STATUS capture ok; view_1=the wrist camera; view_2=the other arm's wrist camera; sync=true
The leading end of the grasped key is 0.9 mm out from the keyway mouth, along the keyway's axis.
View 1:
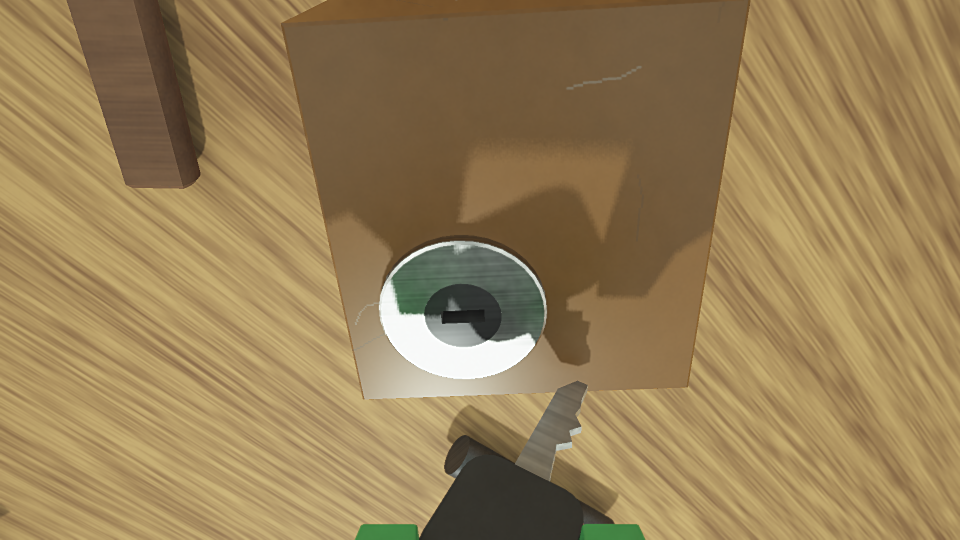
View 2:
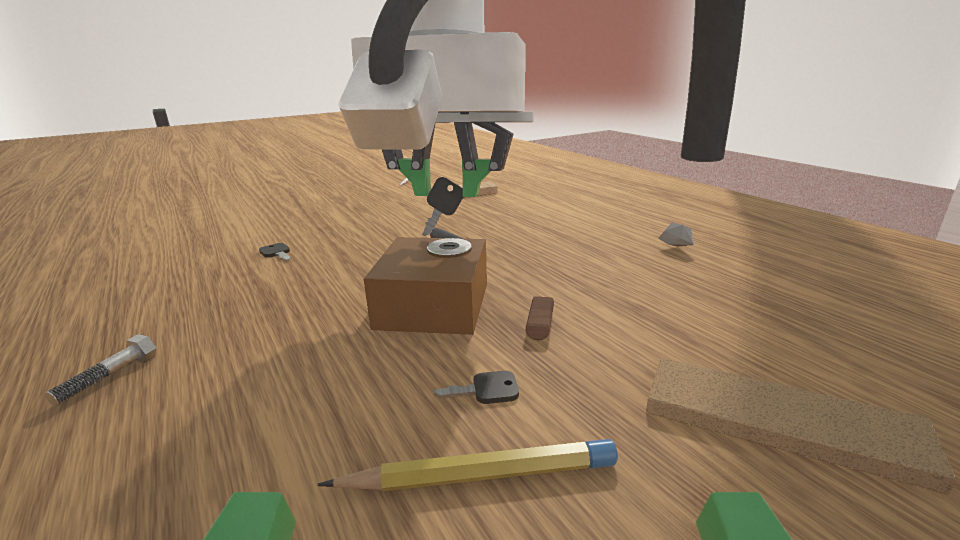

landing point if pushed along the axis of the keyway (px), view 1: (581, 382)
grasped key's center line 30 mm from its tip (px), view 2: (446, 194)
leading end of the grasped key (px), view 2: (423, 235)
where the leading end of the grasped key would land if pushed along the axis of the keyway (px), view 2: (423, 236)
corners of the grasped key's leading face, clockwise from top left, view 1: (577, 380), (588, 384), (587, 391), (576, 387)
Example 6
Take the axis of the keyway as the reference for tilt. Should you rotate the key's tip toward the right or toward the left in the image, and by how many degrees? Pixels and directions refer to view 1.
Toward the left, 31°
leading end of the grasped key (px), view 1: (582, 386)
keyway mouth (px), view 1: (462, 316)
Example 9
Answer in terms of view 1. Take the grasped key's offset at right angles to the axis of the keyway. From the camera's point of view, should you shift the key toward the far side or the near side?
The near side
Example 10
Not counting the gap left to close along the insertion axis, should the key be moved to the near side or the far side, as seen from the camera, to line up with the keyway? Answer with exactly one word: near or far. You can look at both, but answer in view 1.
near
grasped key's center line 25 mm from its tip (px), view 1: (513, 513)
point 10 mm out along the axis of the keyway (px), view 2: (448, 230)
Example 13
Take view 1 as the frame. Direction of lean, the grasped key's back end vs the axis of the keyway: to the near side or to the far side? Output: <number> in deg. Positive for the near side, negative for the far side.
-13
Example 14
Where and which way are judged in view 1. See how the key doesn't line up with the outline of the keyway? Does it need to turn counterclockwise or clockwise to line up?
counterclockwise
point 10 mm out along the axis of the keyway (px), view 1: (460, 355)
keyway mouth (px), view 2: (449, 245)
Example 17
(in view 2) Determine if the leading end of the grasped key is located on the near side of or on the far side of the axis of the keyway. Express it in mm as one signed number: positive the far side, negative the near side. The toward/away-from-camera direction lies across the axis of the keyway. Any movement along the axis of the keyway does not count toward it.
19
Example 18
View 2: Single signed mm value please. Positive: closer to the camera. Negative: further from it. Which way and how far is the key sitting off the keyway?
-19
